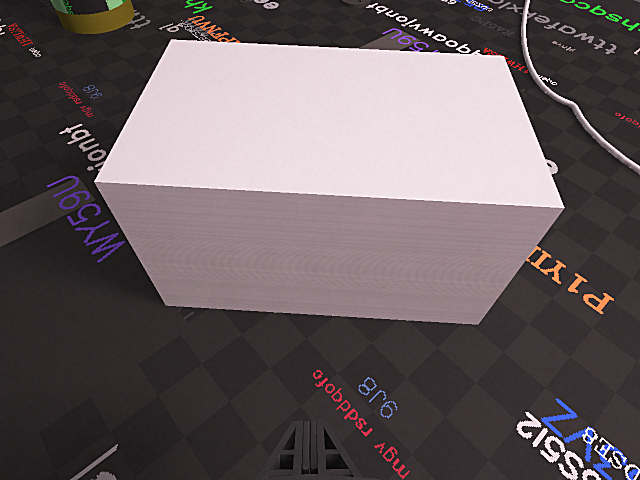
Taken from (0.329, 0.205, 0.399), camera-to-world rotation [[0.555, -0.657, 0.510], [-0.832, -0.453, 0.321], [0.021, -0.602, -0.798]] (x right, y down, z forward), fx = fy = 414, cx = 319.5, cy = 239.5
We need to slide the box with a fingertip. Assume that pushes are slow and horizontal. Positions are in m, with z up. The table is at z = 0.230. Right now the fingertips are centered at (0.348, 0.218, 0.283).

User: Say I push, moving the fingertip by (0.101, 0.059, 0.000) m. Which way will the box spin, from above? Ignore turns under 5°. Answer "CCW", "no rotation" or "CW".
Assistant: no rotation
